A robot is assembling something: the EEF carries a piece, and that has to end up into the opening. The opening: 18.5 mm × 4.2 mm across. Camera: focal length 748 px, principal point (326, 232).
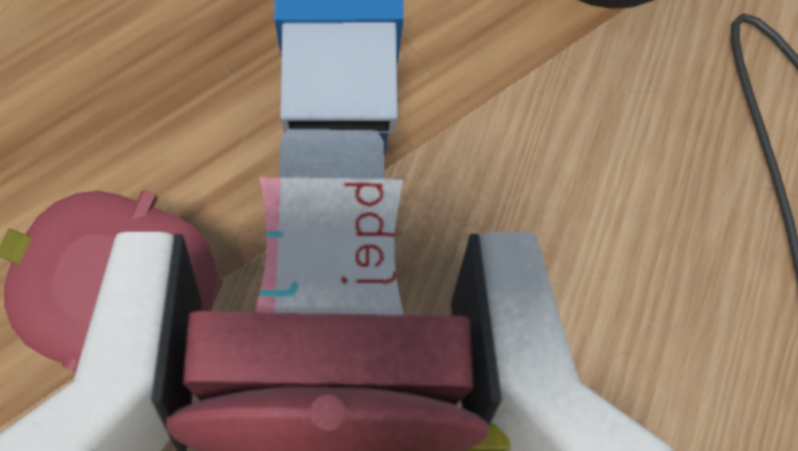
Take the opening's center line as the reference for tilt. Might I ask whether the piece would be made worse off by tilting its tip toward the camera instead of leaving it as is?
No
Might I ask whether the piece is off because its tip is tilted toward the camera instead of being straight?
No
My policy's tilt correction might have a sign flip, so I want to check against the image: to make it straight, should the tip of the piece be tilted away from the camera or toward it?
The tip should be tilted toward the camera.
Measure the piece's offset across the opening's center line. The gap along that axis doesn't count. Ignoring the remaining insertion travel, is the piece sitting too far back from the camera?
No.
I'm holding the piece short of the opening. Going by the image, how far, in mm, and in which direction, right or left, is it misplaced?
1.2 mm, left
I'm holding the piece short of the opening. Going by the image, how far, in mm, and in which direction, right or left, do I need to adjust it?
1.2 mm, right
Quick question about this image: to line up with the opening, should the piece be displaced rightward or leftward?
It should be displaced rightward.
